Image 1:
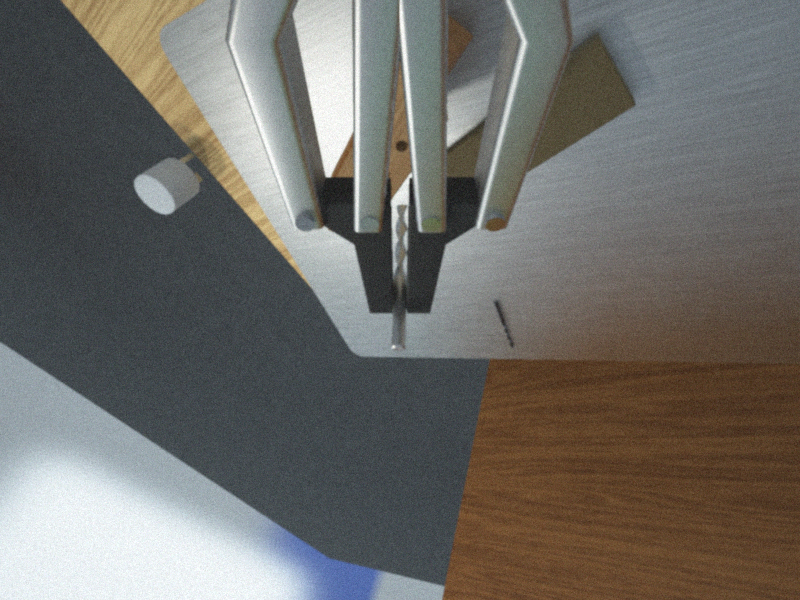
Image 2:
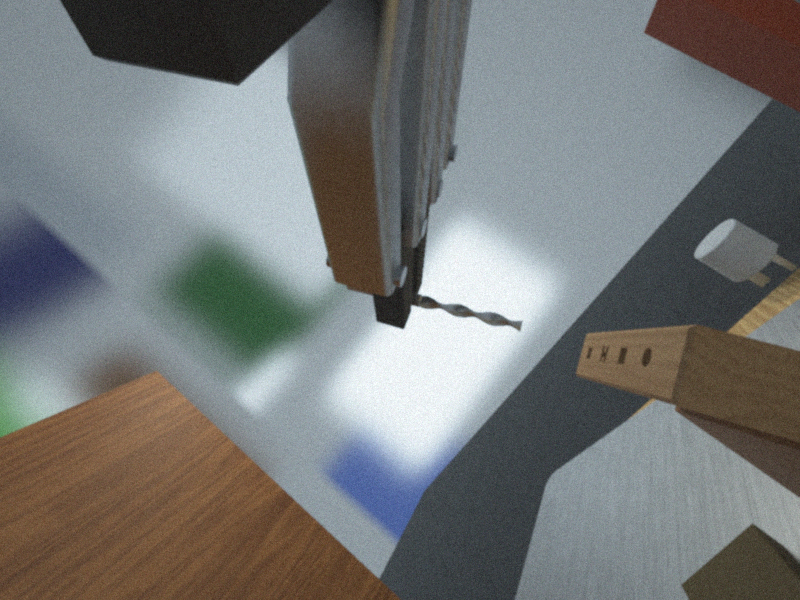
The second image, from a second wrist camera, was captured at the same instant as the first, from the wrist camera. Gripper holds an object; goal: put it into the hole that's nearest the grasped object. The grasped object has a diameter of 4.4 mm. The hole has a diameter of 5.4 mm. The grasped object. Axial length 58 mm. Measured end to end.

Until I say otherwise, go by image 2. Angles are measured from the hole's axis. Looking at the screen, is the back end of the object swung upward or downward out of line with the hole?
downward
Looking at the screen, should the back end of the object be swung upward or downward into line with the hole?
upward
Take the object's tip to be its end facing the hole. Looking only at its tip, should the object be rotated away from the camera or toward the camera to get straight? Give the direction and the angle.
Away from the camera, 4.7°
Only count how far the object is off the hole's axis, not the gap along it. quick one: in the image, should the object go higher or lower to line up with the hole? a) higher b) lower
a
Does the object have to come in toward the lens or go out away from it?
in
